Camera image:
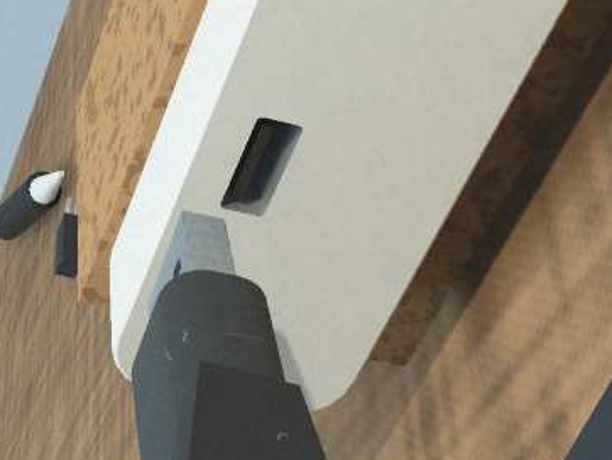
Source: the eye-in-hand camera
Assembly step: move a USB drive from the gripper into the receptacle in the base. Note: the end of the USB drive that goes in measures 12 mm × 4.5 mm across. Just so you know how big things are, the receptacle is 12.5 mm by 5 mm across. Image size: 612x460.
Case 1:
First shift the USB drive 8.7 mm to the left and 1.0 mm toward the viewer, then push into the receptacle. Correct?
Not yet. That move goes the wrong way. Tilt the USB drive's tail end 3 degrees to the left and 6 degrees away from the viewer, pivoting on its leading end. Move the USB drive 8.7 mm to the right and 1.0 mm toward the viewer. Then guide it straight in.

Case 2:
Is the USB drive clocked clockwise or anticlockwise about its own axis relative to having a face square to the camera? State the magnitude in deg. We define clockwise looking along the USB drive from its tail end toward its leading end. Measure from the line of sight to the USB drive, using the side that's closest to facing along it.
25 degrees clockwise
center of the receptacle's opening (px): (260, 168)
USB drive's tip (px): (185, 262)
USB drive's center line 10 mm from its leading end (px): (195, 323)
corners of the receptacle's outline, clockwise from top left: (258, 116), (304, 126), (262, 217), (218, 207)
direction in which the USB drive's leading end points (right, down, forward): [-0.12, -0.60, 0.79]
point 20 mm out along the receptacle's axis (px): (279, 298)
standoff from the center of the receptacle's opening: 12.1 mm
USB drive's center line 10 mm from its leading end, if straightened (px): (191, 332)
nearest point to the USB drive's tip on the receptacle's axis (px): (271, 244)
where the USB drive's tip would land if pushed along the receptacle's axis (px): (179, 185)
